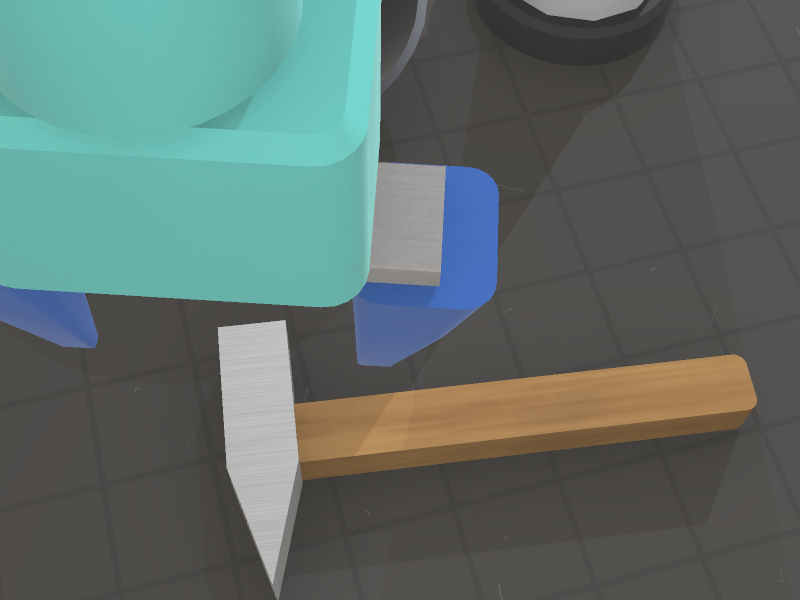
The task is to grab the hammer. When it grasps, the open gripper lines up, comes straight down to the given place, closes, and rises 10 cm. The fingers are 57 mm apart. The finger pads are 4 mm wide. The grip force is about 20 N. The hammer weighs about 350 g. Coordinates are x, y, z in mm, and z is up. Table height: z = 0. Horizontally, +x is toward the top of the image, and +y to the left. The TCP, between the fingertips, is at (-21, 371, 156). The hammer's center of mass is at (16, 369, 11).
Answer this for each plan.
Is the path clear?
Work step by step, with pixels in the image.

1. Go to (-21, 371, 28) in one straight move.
Path of the gripper's tip: (227, 349) to (272, 525)
Height above the table: 156 mm to 28 mm
Nothing is in the way.
Answer: Yes
